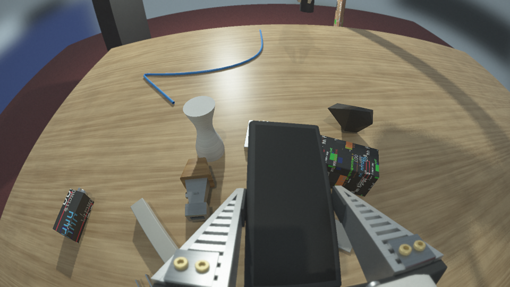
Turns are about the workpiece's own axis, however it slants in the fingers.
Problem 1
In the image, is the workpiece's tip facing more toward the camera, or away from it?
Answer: Away

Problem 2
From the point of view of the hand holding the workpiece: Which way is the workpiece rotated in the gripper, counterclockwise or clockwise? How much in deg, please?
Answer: Clockwise, 7 deg

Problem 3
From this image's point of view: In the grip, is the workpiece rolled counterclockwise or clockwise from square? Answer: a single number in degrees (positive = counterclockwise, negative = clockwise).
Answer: -7
